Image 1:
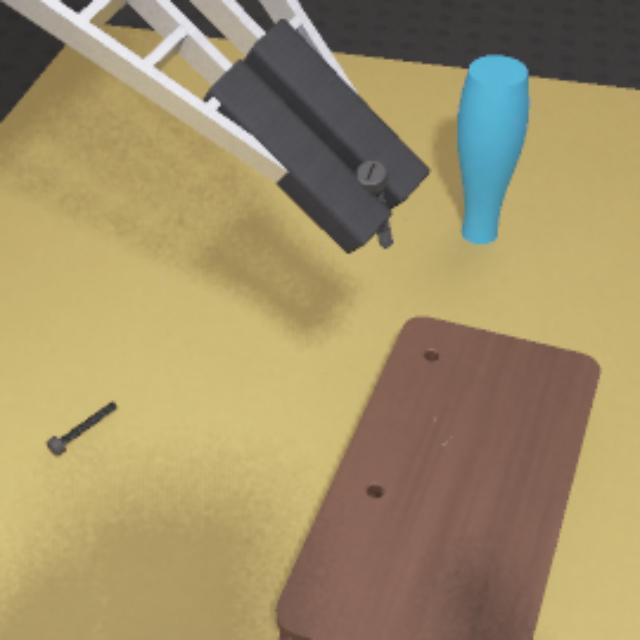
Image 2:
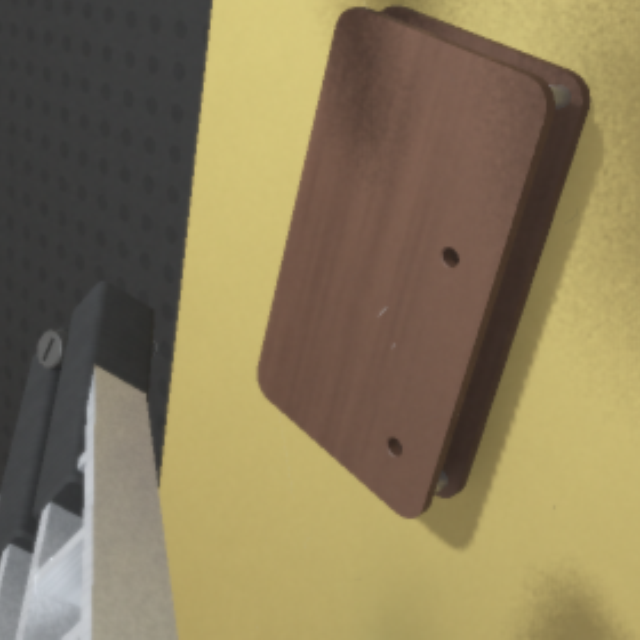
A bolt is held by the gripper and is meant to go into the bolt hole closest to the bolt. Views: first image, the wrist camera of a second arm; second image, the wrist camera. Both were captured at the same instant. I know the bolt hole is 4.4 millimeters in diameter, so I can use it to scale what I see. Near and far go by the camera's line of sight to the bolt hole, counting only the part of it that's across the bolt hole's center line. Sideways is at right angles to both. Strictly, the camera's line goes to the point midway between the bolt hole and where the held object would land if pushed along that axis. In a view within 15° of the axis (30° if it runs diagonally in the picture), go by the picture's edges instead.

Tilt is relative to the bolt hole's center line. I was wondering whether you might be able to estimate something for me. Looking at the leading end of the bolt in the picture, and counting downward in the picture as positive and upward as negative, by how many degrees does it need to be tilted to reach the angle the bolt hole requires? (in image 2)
-11°

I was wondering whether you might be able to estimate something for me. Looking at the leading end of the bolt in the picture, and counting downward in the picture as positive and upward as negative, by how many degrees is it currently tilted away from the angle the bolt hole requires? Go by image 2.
+11°

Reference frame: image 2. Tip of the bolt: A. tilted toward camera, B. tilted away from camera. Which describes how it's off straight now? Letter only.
B

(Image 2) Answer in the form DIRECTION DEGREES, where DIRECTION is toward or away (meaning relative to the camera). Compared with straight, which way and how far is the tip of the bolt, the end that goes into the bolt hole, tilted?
away 15

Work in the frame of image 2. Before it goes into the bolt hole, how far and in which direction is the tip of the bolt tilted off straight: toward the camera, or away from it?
15° away from the camera
